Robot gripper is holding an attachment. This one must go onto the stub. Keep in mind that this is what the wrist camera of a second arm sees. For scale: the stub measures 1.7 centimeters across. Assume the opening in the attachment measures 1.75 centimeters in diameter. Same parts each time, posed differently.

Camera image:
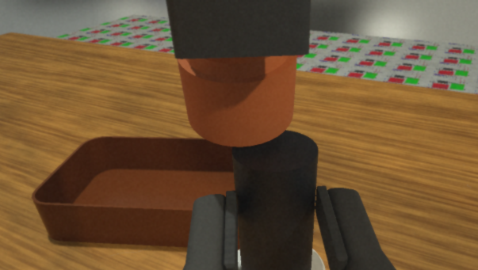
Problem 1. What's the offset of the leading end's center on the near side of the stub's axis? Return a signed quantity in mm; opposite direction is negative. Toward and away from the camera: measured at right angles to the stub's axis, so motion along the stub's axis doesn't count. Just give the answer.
-9
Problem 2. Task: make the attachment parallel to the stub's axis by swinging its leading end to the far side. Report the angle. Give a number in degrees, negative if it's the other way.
-14
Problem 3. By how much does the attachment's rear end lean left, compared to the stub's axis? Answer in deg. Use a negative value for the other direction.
-1
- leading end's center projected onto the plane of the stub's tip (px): (241, 129)
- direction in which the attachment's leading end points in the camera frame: [0.00, 0.66, 0.75]

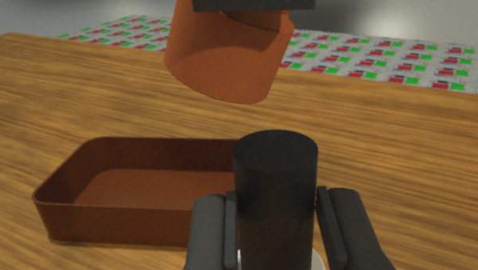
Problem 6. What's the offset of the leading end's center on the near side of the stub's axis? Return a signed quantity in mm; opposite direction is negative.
-12
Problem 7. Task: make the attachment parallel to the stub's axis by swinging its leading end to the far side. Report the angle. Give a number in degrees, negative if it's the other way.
-4
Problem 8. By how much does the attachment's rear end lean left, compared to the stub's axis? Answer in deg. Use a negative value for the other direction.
-22
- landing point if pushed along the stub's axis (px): (221, 125)
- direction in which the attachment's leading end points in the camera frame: [-0.36, 0.74, 0.56]

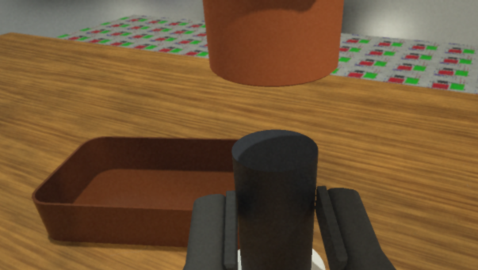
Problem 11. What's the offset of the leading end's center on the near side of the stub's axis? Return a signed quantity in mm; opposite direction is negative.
0
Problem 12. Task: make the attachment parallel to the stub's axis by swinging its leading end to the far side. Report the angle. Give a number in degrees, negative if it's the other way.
-2
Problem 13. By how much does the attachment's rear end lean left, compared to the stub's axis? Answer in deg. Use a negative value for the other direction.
0
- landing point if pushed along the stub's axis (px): (274, 148)
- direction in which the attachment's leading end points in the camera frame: [0.02, 0.80, 0.60]
